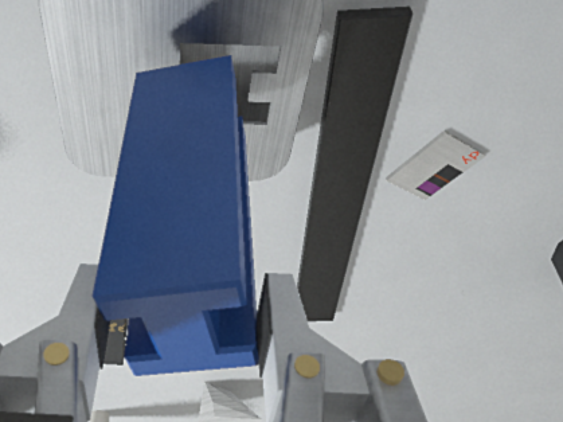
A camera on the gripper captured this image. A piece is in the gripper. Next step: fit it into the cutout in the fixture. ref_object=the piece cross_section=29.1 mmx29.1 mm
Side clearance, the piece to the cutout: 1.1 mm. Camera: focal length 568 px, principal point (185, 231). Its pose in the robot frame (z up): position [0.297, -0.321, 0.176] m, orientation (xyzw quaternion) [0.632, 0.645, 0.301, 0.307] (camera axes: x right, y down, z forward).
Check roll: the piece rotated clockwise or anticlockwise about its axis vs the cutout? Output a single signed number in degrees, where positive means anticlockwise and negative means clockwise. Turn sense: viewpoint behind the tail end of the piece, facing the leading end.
14.3
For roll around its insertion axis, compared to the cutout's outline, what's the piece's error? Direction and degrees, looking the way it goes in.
Counterclockwise 14.3°
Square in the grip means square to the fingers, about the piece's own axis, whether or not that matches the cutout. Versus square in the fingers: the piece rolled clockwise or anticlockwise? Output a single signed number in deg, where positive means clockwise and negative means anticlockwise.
-14.3
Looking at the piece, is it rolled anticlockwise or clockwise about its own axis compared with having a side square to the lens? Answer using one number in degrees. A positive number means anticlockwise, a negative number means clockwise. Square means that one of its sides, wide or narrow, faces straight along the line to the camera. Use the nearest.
14.5
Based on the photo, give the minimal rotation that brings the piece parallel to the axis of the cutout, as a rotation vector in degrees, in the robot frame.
[-1, 6, 0]
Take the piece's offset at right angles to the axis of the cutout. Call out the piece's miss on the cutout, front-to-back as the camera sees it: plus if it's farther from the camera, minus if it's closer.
-2.0 mm
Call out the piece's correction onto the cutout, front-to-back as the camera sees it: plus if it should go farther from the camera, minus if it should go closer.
+2.0 mm
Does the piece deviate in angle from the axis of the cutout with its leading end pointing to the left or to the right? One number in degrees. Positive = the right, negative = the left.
1.0
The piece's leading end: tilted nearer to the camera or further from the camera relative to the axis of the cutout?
Further
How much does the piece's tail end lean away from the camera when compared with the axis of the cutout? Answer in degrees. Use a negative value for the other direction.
-6.3
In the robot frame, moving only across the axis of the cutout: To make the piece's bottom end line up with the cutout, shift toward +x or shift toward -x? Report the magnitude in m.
0.0014 m +x
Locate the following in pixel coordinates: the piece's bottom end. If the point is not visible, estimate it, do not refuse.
(193, 103)
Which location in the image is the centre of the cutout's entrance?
(226, 86)
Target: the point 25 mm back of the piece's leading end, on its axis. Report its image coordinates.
(190, 151)
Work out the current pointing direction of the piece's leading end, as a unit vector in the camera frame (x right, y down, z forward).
[0.04, -0.70, 0.71]
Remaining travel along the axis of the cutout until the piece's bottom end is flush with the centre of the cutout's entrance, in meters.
0.0109 m
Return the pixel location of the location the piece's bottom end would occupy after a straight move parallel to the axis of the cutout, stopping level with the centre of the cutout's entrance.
(193, 82)
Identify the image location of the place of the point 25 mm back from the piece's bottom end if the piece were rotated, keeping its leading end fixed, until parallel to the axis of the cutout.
(192, 158)
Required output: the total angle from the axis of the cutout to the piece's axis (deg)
6.3
